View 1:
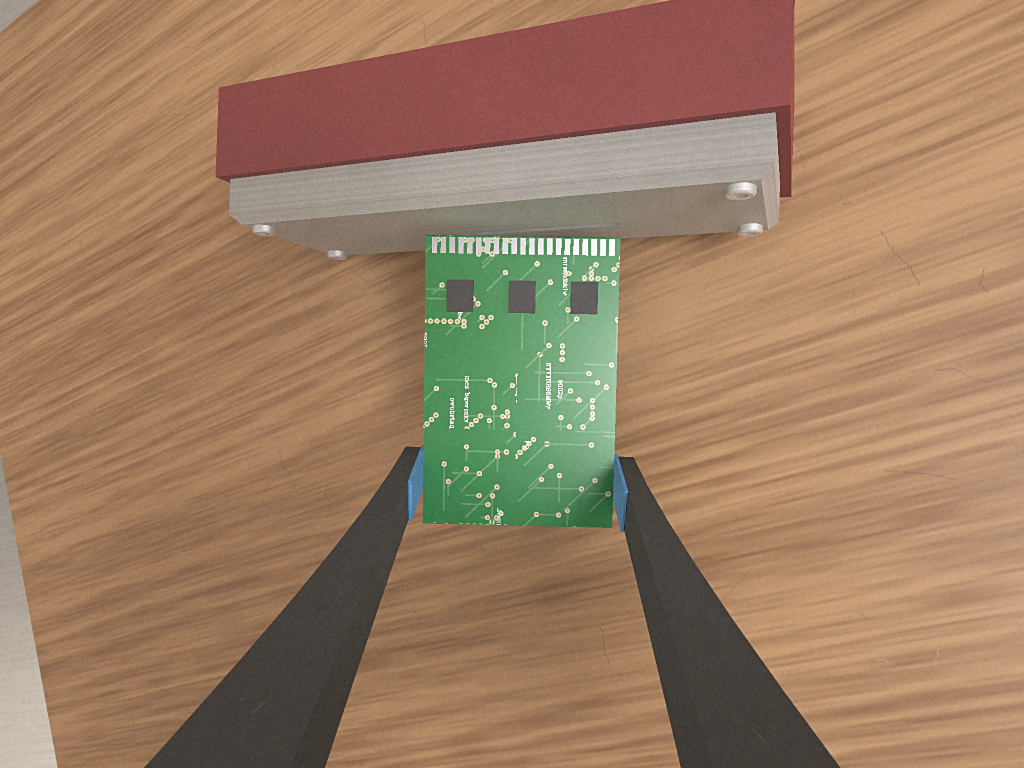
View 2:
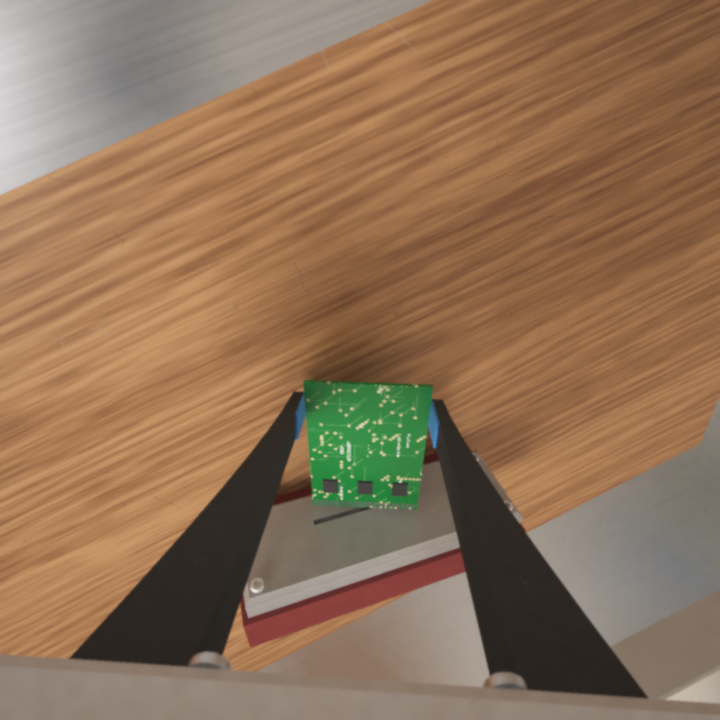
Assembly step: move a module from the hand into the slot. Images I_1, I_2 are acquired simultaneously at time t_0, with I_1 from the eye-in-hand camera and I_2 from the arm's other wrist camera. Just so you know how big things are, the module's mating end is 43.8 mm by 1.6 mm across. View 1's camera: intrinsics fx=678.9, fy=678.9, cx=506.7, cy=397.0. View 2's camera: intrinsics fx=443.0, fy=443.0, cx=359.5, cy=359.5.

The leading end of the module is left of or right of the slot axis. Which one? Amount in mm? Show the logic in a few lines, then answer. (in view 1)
Tip at (522, 237), slot at (523, 230)
Gap along the axis ≈ 1.5 mm
Pushed straight in, it lands at (523, 230)
Its miss has a component of 0.5 px left
Scale that way ≈ 4.42 px/mm
Offset = 0.5 / 4.42 = 0.1 mm
Final answer: left, 0.1 mm
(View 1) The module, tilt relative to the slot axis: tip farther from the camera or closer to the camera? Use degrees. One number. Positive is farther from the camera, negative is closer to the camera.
-3
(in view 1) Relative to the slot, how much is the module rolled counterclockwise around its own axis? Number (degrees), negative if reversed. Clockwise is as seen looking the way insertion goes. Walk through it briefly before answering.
Across its tip, its midline runs from (427, 235) to (618, 238)
Matched to the slot, that would run from (438, 241) to (616, 231)
So it's rolled about 22° clockwise
Final answer: -22
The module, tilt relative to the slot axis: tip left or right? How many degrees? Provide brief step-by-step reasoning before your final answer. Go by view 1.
Tip at (522, 237)
50 mm back along its center line: (518, 456)
If it were straight, that would be at (515, 457)
The difference has a component of 3.5 px right
At about 4.38 px/mm, that's 3.5 / 4.38 = 0.8 mm
Its rear end leans asin(0.8 / 50) = 1° that way, so its tip points left
Final answer: left, 1 degree
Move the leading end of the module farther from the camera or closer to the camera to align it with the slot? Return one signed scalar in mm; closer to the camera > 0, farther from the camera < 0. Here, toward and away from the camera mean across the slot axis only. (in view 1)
0.0
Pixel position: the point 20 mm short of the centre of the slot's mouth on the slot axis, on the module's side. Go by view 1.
(520, 318)
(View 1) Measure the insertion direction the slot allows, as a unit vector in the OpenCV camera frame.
[0.04, -1.00, 0.00]
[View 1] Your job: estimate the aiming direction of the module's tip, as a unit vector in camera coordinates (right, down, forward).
[0.02, -1.00, -0.06]
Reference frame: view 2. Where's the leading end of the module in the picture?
(364, 506)
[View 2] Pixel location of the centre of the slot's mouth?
(364, 508)
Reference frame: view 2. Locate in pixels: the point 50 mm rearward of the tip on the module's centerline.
(366, 418)
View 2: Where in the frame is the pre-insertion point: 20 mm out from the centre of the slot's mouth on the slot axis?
(365, 479)
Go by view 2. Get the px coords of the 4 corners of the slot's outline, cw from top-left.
(313, 520), (411, 492), (413, 496), (314, 525)
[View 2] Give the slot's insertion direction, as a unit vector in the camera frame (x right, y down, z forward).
[-0.02, 0.78, 0.62]
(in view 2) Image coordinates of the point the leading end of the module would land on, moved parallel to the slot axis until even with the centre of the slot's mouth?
(364, 508)
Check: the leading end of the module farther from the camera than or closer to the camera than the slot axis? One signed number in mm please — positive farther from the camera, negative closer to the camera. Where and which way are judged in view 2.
0.0
